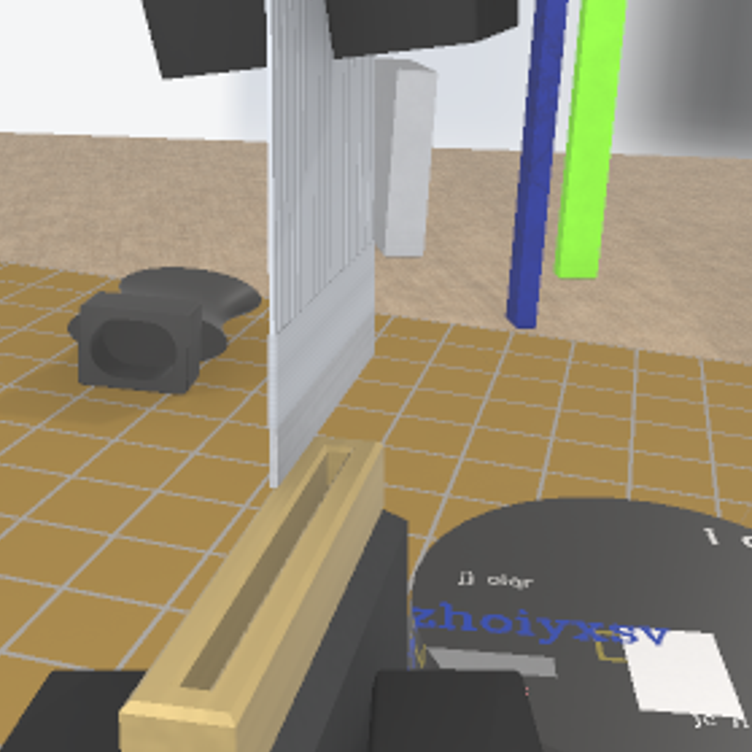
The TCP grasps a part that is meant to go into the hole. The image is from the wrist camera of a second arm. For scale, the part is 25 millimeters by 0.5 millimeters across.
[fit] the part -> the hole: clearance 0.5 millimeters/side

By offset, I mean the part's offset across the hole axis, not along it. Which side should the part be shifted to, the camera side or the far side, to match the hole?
The camera side, 18.6 mm.
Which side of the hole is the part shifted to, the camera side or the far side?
The far side, 18.6 mm.
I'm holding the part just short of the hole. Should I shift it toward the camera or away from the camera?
I should shift it toward the camera.
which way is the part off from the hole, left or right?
right
